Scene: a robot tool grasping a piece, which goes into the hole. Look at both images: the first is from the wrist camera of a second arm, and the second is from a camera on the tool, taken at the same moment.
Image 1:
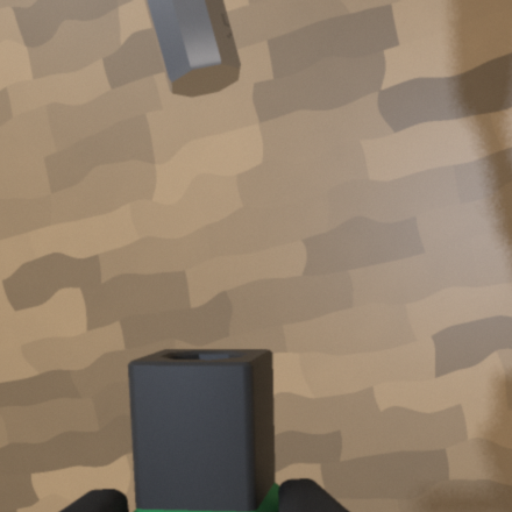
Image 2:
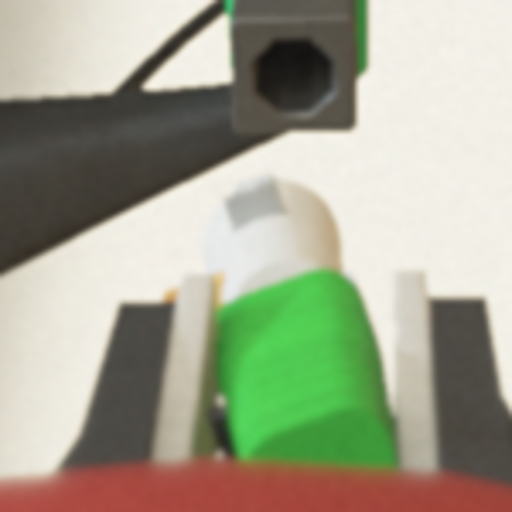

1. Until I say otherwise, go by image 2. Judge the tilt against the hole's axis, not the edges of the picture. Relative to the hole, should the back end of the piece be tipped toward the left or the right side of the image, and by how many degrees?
Toward the left side, 4 degrees
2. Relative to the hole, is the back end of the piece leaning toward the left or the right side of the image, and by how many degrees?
Toward the right side, 4 degrees
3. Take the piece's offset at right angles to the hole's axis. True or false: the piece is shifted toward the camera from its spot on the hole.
False
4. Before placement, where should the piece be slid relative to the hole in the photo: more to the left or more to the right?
It should be slid more to the right.
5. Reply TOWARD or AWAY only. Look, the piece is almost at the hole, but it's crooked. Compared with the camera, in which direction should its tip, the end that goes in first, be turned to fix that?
TOWARD
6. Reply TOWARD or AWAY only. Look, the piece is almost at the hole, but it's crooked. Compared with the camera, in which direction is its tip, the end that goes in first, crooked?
AWAY
